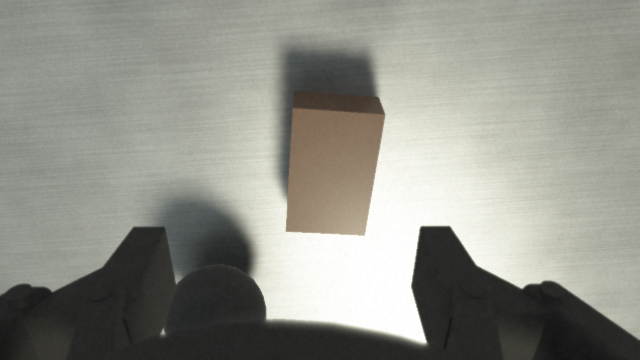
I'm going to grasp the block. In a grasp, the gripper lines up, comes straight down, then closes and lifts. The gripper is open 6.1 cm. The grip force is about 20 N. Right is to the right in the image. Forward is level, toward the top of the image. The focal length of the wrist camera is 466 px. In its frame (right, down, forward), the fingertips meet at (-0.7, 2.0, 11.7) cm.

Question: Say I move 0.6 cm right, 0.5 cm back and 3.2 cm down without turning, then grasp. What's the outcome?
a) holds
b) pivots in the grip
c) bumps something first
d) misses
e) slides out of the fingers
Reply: d
